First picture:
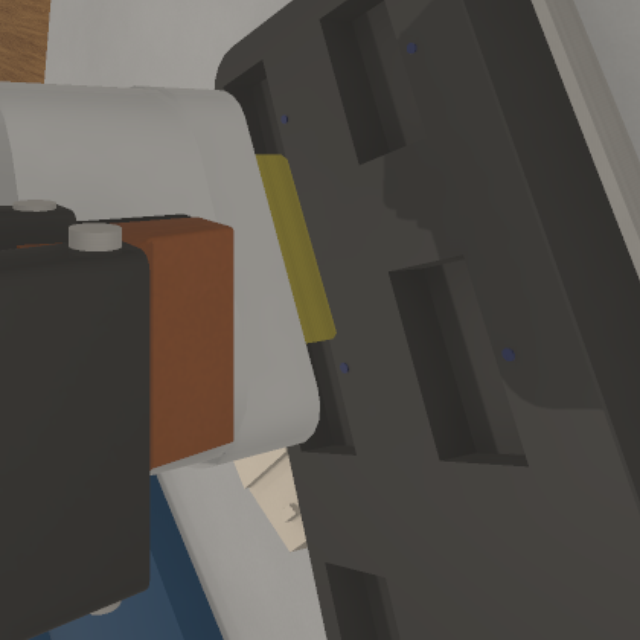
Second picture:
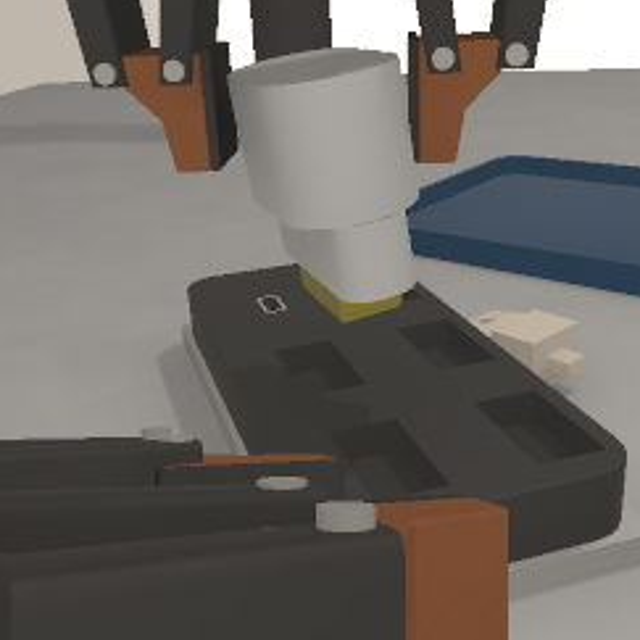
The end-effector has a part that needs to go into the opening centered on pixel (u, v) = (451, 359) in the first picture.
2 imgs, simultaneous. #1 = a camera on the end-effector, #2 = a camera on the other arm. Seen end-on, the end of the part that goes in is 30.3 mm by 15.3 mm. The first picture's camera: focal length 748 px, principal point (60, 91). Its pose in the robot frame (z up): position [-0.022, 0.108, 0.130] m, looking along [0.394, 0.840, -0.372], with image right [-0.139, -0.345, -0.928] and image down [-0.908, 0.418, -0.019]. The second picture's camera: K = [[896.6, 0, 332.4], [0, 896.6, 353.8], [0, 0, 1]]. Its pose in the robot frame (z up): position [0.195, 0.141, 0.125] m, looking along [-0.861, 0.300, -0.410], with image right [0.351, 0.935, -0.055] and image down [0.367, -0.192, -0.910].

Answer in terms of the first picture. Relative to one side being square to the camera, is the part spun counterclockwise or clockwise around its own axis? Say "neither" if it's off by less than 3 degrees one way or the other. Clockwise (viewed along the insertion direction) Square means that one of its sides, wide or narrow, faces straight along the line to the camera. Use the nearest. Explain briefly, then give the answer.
Across its tip, its midline runs from (259, 172) to (303, 338)
Square to the camera, that would run from (267, 169) to (293, 339)
So it's rolled about 9° counterclockwise
=> counterclockwise

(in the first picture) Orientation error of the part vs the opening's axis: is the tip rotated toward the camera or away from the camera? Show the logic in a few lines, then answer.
Tip at (280, 252)
10 mm back along its center line: (236, 256)
If it were straight, that would be at (231, 256)
The difference has a component of 4.3 px toward the camera
At about 3.45 px/mm, that's 4.3 / 3.45 = 1.2 mm
Its tail end leans asin(1.2 / 10) = 7° that way, so its tip points away from the camera
=> away

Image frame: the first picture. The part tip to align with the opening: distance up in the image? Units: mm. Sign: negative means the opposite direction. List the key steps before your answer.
Tip at (280, 252), opening at (451, 359)
Gap along the axis ≈ 27.2 mm
Pushed straight in, it lands at (400, 243)
Its miss has a component of 121.6 px up in the image
Scale that way ≈ 5.93 px/mm
Offset = 121.6 / 5.93 = 20.5 mm
=> -20.5

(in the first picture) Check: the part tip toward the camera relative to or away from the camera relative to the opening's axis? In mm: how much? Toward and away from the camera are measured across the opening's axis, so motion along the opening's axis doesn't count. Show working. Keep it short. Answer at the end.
The first picture: tip at (280, 252), opening at (451, 359)
The second picture: tip at (350, 297), opening at (318, 366)
Let g be the gap along the axis, d the offset away from the first picture's camera, and s the offset downward in the first picture
s ≈ -20.5 mm
In the first picture it looks 20.7 mm out along the axis: 0.68 g + 0.73 d + 0.07 s = 20.7
In the second picture it looks 9.3 mm across the axis (right is positive): 0.98 d - 0.22 s = 9.3
Solving: g = 27.3 mm, d = 4.9 mm
=> 4.9 mm away

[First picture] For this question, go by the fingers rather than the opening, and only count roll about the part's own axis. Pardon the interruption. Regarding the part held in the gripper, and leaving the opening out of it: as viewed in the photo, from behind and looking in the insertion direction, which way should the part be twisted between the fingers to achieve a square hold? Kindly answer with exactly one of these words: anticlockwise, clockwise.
clockwise

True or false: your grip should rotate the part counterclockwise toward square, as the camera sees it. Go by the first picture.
False

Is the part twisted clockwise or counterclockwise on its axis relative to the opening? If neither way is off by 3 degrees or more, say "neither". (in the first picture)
neither

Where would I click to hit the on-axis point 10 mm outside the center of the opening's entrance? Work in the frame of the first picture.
(407, 366)

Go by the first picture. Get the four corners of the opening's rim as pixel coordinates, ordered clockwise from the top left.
(388, 271), (463, 254), (529, 466), (439, 461)

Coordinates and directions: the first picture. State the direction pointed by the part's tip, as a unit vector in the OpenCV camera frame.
[0.87, 0.04, 0.49]

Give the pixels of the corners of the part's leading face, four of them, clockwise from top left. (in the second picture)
(306, 289), (357, 273), (399, 305), (343, 323)

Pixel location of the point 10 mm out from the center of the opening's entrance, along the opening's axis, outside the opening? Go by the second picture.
(315, 333)

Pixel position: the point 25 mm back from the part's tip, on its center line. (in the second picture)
(332, 200)

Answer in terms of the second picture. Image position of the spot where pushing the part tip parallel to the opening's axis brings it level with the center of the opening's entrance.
(355, 394)
